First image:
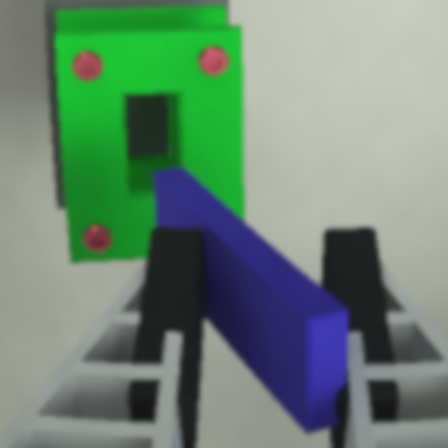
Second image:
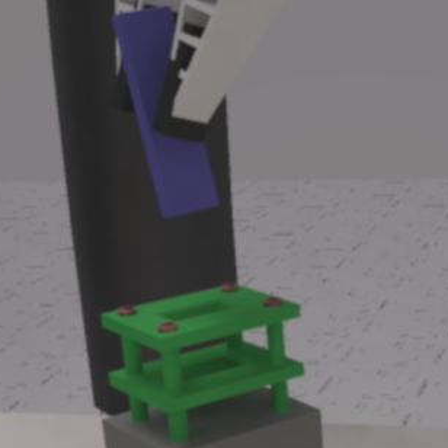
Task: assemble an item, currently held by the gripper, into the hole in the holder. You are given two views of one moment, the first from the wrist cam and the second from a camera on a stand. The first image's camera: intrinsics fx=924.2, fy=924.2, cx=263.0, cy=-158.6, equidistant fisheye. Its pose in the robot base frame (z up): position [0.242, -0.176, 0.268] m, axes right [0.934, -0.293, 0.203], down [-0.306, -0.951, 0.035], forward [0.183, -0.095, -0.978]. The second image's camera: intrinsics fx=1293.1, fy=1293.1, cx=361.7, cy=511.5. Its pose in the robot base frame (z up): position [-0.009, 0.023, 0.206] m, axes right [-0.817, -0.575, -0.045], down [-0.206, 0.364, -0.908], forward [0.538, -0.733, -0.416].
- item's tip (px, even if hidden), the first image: (169, 213)
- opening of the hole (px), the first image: (153, 147)
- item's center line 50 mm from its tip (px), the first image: (317, 364)
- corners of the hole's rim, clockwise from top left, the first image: (124, 96), (178, 94), (181, 195), (129, 198)
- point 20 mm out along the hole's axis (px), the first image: (164, 190)
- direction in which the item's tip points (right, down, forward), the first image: [-0.41, 0.02, 0.91]
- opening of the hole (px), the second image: (198, 309)
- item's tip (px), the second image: (191, 211)
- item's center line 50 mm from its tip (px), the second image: (143, 21)
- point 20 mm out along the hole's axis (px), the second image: (190, 239)
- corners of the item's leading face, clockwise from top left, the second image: (165, 218), (209, 206), (217, 205), (172, 216)
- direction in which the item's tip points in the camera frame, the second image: [0.21, 0.94, 0.28]
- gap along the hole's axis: 27 mm
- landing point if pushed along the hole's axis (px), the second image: (201, 309)
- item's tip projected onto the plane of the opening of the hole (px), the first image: (153, 152)
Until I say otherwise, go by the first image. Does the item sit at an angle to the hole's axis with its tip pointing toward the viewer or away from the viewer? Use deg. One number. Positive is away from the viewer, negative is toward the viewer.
0
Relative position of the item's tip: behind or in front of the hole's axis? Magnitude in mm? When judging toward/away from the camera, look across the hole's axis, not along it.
behind, 1 mm
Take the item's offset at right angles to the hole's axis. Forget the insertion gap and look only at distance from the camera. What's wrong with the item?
Too far from the camera.
